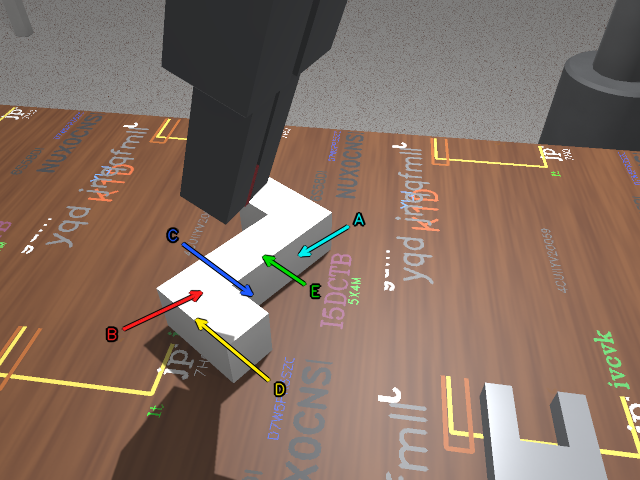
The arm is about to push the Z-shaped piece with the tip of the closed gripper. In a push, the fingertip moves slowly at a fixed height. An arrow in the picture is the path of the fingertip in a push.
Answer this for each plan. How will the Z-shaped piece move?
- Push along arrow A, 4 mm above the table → It slides along with almost no turn.
